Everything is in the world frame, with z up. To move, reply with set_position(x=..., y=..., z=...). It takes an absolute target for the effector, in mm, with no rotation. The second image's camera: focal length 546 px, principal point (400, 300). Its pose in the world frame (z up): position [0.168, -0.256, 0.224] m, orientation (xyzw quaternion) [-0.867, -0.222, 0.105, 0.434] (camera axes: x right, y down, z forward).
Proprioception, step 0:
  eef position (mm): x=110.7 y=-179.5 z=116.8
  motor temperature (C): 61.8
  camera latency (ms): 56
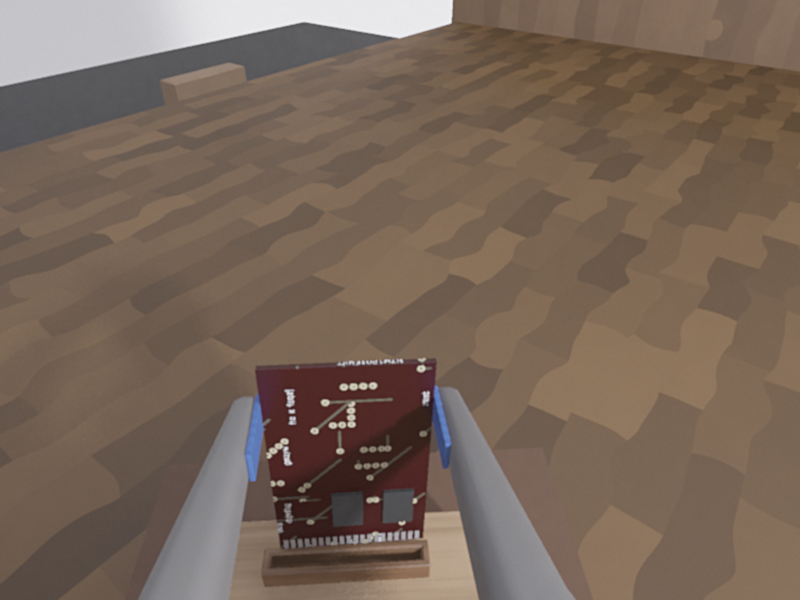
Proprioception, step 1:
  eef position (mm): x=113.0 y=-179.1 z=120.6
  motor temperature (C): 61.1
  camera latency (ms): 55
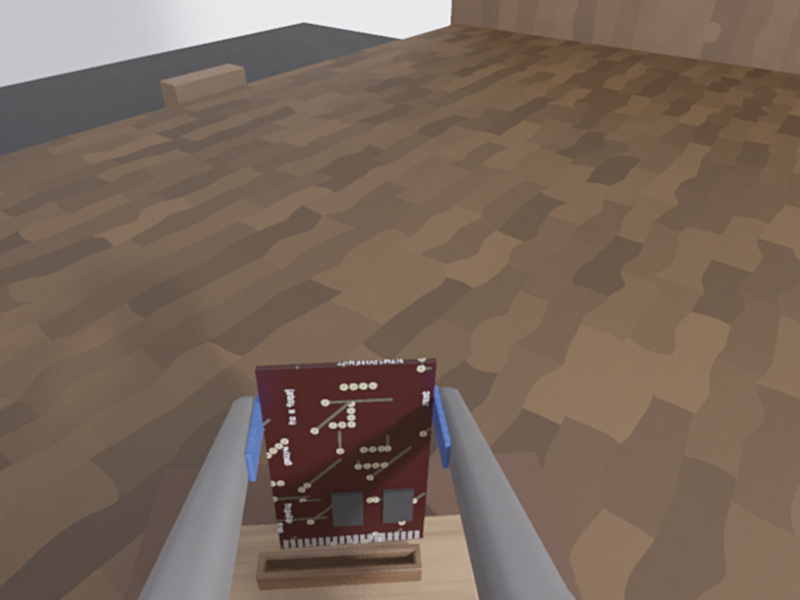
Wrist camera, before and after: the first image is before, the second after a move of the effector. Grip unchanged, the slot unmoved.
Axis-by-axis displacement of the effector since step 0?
x=2.3 y=0.4 z=3.8

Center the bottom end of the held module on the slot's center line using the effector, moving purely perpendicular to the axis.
set_position(x=111.3, y=-183.8, z=120.6)
